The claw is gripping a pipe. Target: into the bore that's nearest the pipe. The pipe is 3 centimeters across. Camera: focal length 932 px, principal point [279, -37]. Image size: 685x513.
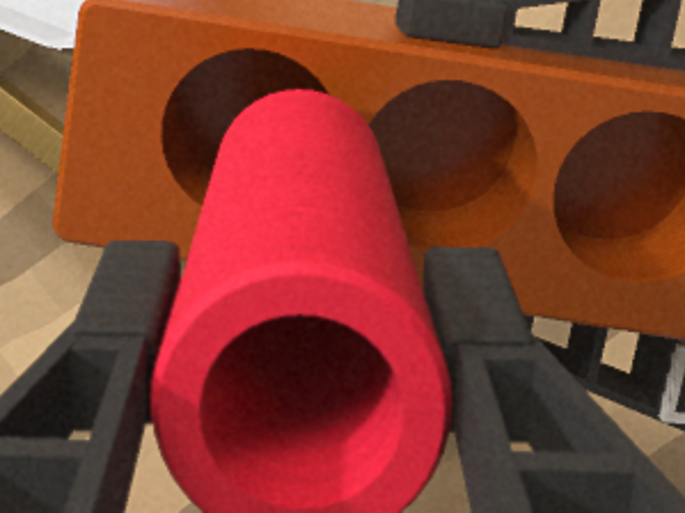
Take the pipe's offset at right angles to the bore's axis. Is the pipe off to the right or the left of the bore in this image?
The right
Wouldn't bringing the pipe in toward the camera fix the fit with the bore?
Yes
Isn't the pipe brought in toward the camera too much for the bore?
No
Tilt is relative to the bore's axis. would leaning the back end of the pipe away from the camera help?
yes
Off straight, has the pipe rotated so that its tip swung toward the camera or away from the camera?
Away from the camera
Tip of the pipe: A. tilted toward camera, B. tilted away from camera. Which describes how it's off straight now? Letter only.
B
